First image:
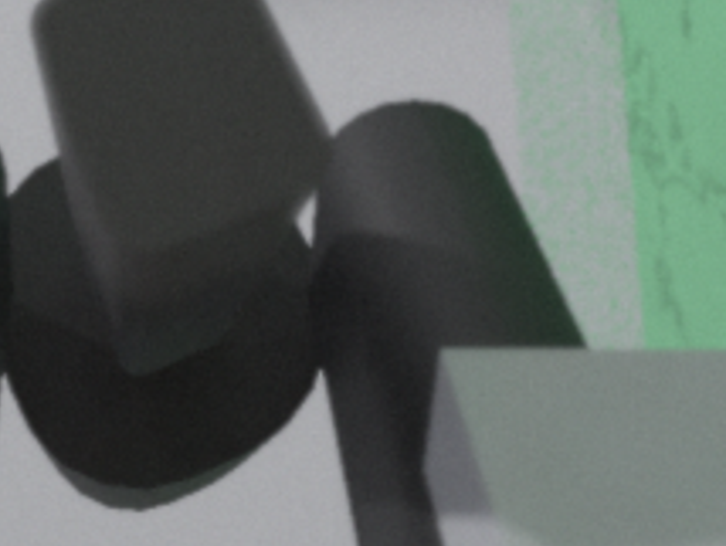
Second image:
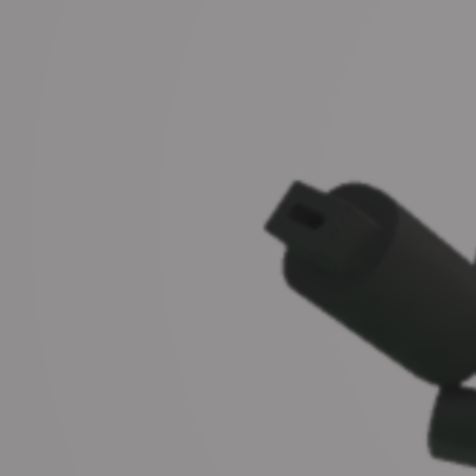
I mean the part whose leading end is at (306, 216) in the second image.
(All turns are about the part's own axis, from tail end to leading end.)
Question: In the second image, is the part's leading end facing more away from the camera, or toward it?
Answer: toward
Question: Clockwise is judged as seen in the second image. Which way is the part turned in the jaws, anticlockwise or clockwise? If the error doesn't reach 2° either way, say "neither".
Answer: clockwise
